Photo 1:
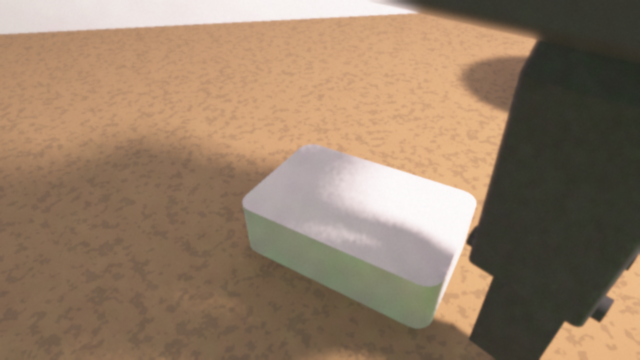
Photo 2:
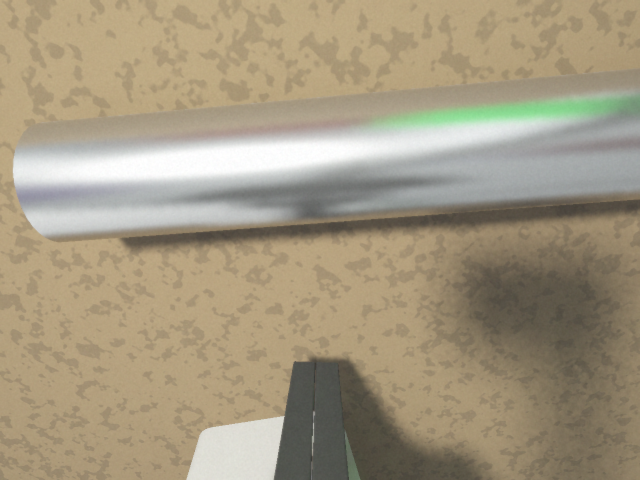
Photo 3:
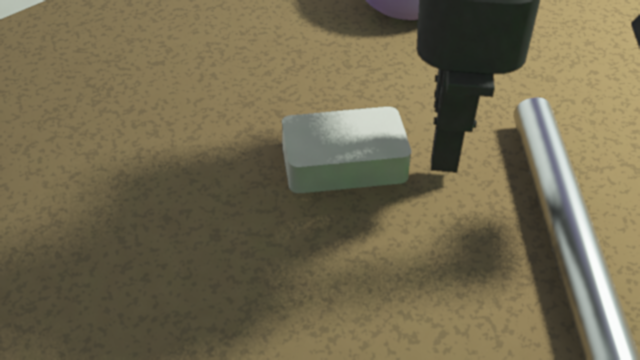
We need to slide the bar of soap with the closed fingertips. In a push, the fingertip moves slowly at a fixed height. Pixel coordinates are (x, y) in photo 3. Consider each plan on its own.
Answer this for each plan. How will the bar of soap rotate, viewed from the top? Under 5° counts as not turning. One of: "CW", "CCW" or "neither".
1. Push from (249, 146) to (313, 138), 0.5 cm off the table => CW
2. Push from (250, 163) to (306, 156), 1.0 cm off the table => neither
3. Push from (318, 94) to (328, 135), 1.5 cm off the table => CCW
